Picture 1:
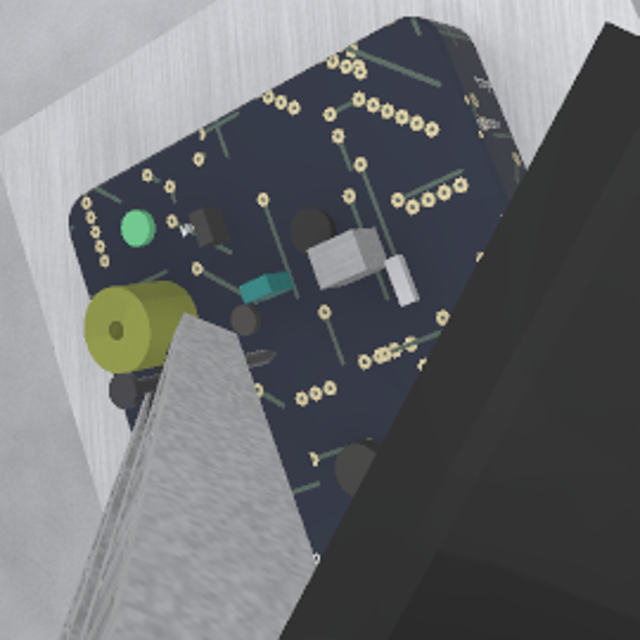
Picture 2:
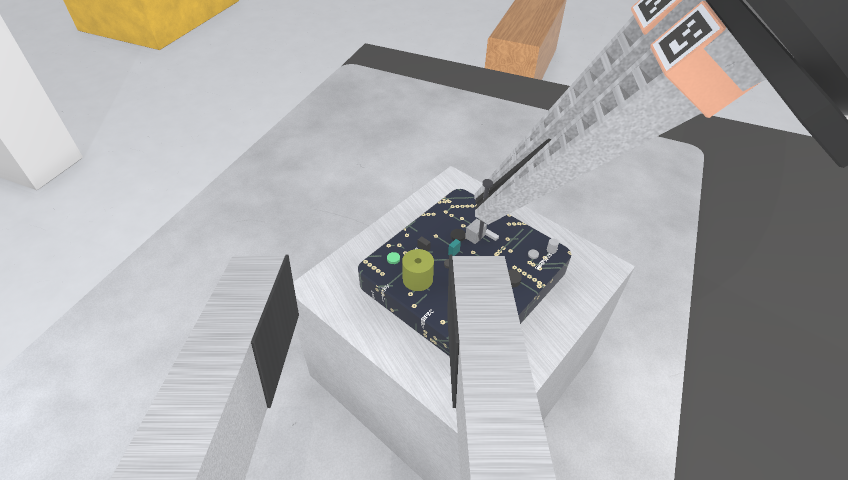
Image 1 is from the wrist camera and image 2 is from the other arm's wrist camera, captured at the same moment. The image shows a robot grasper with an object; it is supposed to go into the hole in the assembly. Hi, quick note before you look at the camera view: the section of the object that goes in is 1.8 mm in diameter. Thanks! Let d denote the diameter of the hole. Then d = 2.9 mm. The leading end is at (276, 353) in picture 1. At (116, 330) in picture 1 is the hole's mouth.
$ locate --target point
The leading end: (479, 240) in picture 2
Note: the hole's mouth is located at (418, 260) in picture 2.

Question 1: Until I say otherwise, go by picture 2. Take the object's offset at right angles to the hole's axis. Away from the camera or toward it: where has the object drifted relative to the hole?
Away from it
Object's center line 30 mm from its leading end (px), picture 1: (135, 388)
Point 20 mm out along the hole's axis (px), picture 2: (418, 226)
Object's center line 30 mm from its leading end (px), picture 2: (487, 186)
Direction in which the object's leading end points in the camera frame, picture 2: [-0.02, 0.69, 0.73]
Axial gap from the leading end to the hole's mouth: 0 mm
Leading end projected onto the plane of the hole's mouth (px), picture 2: (479, 241)
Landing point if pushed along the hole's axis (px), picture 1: (277, 353)
